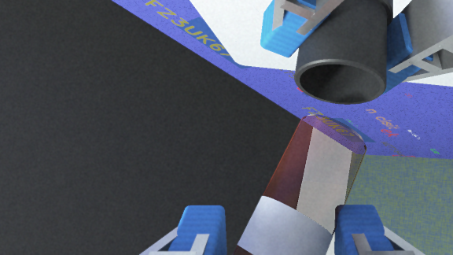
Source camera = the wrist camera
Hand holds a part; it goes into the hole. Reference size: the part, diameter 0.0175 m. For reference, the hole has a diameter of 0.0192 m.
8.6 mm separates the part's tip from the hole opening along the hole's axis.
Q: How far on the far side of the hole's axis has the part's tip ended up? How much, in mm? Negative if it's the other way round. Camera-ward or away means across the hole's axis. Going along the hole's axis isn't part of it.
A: 8.9
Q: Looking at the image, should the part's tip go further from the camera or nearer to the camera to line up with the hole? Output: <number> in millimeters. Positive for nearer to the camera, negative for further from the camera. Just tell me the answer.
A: 8.9
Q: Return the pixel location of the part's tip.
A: (334,132)
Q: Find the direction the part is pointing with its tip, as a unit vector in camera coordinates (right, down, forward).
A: [0.47, -0.77, 0.44]
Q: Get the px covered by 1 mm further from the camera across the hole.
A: 2.0
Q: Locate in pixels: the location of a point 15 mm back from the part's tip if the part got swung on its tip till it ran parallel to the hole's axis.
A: (328,194)
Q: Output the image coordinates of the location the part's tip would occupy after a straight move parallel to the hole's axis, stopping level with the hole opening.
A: (336,101)
